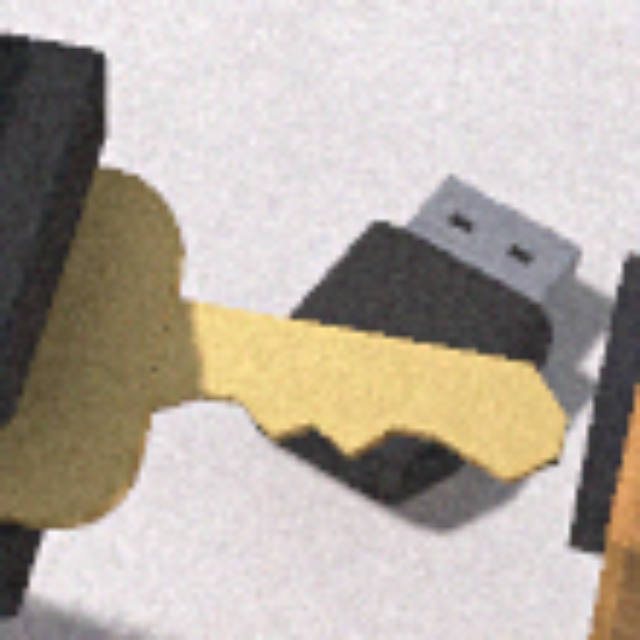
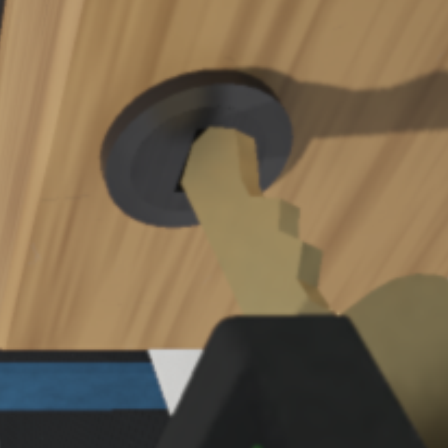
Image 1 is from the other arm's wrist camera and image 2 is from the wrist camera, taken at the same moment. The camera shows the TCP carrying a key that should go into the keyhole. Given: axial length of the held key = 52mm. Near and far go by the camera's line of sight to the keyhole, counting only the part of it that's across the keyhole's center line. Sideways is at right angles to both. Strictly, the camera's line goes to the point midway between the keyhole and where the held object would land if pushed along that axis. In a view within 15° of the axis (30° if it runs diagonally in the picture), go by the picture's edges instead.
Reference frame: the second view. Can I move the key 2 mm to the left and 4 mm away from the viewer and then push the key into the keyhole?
No. Twist the key 27° anticlockwise, as seen from its tail end. Then make that move, and slide it straight in.
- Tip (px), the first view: (563, 439)
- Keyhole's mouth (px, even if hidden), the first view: (597, 399)
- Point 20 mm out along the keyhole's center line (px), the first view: (307, 337)
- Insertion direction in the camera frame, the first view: [0.98, 0.19, -0.11]
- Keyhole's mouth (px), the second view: (197, 161)
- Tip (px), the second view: (210, 140)
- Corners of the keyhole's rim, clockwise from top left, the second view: (196, 128), (223, 129), (198, 192), (173, 191)
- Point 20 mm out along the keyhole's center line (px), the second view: (260, 298)
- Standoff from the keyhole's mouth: 2 mm
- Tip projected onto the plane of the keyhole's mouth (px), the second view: (206, 131)
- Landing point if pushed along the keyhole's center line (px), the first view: (587, 444)
